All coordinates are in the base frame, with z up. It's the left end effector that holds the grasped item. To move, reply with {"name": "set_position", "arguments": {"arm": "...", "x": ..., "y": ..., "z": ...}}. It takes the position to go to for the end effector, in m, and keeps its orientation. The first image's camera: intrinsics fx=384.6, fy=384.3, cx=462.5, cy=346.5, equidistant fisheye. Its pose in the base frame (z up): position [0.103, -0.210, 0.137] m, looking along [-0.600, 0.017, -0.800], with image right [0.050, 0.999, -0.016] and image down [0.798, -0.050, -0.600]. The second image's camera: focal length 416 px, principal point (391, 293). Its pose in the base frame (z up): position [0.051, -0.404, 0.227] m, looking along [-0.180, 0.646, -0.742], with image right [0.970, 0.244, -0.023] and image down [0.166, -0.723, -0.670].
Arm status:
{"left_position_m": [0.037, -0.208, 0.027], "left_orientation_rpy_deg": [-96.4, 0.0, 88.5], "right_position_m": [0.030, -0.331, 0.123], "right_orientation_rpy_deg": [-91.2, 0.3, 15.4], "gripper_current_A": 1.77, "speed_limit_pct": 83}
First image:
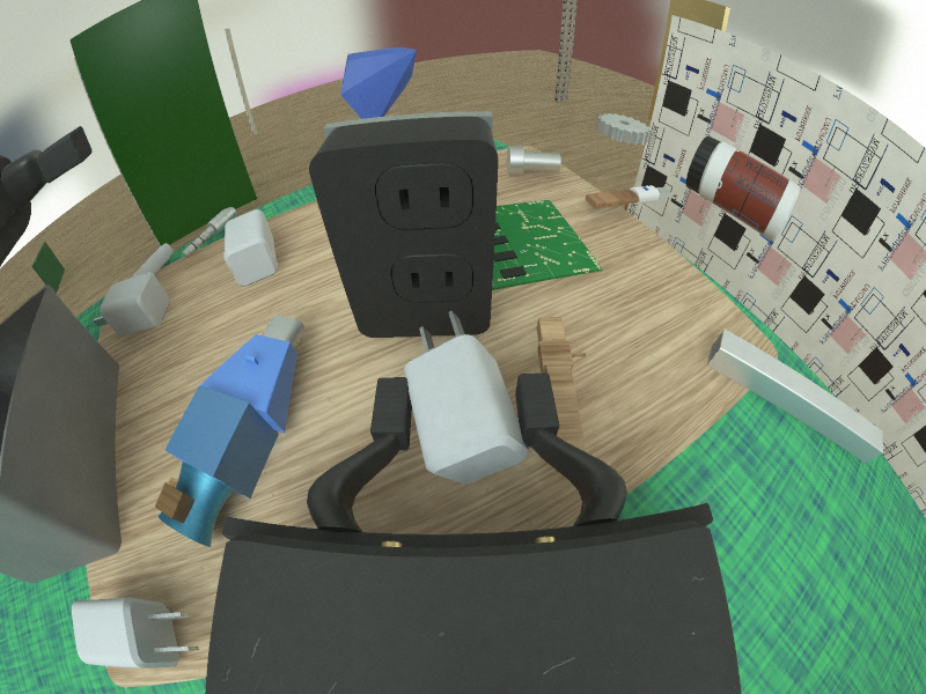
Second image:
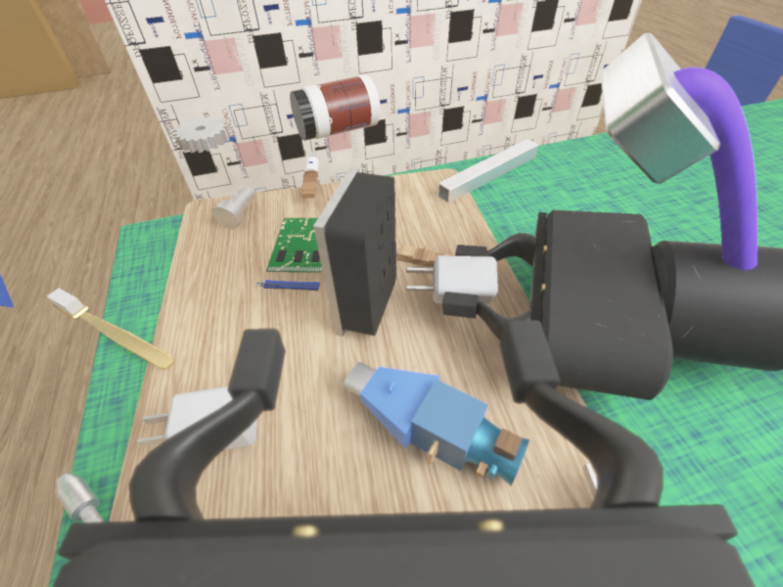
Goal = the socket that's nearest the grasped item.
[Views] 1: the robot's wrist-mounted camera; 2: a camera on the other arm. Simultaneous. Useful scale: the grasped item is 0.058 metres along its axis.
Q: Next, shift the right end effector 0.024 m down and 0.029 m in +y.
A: {"name": "set_position", "arguments": {"arm": "right", "x": 0.030, "y": -0.302, "z": 0.099}}

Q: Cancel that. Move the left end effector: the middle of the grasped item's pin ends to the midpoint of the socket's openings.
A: {"name": "set_position", "arguments": {"arm": "left", "x": 0.025, "y": -0.210, "z": 0.038}}
